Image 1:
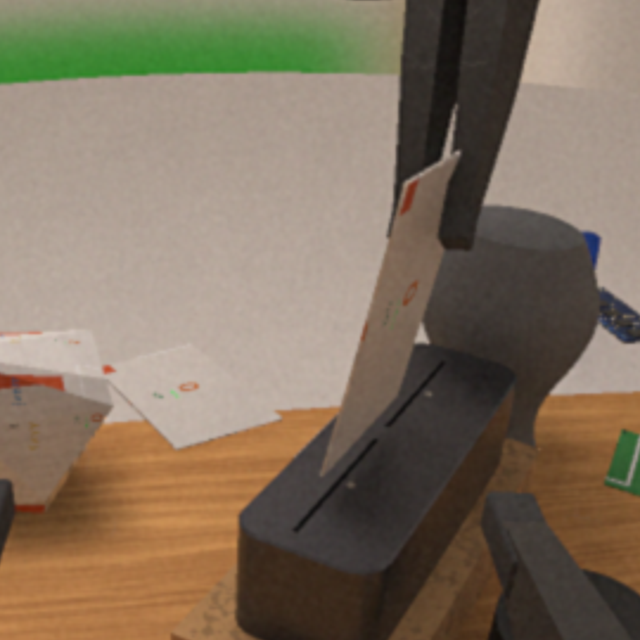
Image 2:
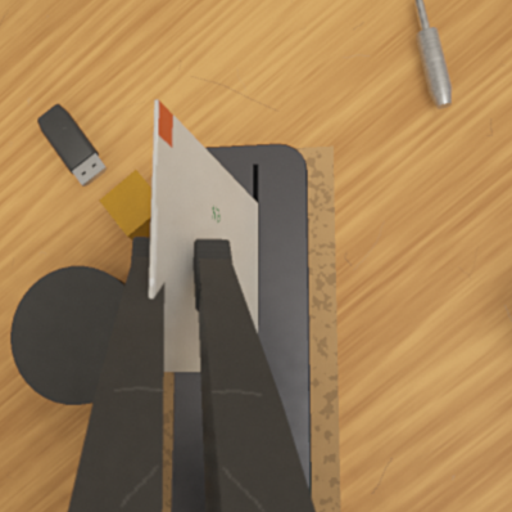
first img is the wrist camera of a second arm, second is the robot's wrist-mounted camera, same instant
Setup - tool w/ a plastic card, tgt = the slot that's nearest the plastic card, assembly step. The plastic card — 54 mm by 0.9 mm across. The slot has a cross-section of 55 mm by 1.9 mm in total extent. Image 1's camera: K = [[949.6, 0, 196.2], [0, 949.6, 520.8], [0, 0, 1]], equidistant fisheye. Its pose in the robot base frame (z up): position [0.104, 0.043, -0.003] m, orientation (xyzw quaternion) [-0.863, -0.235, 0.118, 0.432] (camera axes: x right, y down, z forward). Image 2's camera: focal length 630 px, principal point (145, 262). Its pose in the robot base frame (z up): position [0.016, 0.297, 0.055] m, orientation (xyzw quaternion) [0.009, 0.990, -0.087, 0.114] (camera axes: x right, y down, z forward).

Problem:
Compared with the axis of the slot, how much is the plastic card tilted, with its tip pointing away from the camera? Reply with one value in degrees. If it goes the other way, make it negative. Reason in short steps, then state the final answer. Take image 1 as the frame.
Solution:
If it were straight, the plastic card would be seen about 59° from end-on
It's seen about 56° from end-on
Its back end leans 59 - 56 = 3° nearer to the camera, so its tip points further from the camera
=> +3
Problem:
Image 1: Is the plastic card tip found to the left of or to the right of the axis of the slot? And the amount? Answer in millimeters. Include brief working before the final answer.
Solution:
Tip at (361, 433), slot at (338, 481)
Gap along the axis ≈ 7.8 mm
Pushed straight in, it lands at (358, 455)
Its miss has a component of 17.1 px to the right
Scale that way ≈ 3.44 px/mm
Offset = 17.1 / 3.44 = 5.0 mm
=> 5.0 mm right
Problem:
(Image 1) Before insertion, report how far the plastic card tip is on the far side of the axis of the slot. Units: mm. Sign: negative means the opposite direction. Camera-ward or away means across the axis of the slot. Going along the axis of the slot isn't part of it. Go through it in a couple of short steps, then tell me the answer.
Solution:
Image 1: tip at (361, 433), slot at (338, 481)
Image 2: tip at (256, 286), slot at (255, 243)
Let g be the gap along the axis, d the offset away from image 1's camera, and s the offset to the right in image 1
s ≈ 5.0 mm
In image 1 it looks 14.8 mm out along the axis: 0.83 g + 0.56 d - 0.01 s = 14.8
In image 2 it looks -13.3 mm out along the axis: 0.21 g - 0.97 d - 0.09 s = -13.3
Solving: g = 7.8 mm, d = 14.9 mm
=> +14.9
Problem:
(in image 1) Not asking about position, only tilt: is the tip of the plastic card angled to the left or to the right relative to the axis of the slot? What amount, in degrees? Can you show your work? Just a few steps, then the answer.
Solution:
Tip at (361, 433)
50 mm back along its center line: (407, 284)
If it were straight, that would be at (377, 274)
The difference has a component of 31.1 px to the right
At about 3.76 px/mm, that's 31.1 / 3.76 = 8.3 mm
Its back end leans asin(8.3 / 50) = 10° that way, so its tip points to the left
=> 10 degrees left
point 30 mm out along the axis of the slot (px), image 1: (347, 389)
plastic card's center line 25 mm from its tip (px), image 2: (235, 275)
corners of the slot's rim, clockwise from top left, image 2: (253, 165), (258, 165), (258, 324), (252, 323)
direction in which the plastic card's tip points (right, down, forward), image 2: [0.40, 0.16, 0.90]
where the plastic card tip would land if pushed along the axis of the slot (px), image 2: (257, 289)
